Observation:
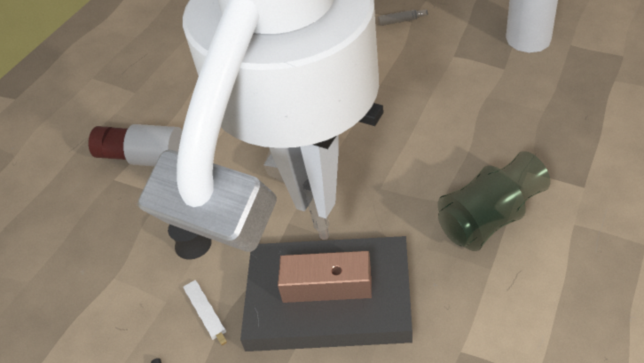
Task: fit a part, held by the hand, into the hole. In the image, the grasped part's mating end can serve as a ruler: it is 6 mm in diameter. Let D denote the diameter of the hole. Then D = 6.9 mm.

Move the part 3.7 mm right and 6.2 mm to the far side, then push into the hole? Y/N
No. That move goes the wrong way. Swing the part's tail end 2.8° right, pivoting on its tip. Shift the part 3.7 mm right and 6.2 mm to the near side. Then push it straight in.
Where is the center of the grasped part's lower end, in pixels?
(324, 235)
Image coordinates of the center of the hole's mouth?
(336, 270)
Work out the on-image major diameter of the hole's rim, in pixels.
11
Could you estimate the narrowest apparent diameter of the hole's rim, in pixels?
9
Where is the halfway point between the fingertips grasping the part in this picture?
(316, 207)
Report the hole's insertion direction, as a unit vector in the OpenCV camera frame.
[0.03, 0.66, 0.75]
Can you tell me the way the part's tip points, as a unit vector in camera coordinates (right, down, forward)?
[0.09, 0.68, 0.73]
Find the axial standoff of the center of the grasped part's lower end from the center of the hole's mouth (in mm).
30.9
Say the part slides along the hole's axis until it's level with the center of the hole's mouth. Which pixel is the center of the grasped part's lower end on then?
(329, 263)
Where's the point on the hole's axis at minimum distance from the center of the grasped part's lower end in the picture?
(331, 242)
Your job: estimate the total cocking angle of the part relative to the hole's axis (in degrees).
3.4
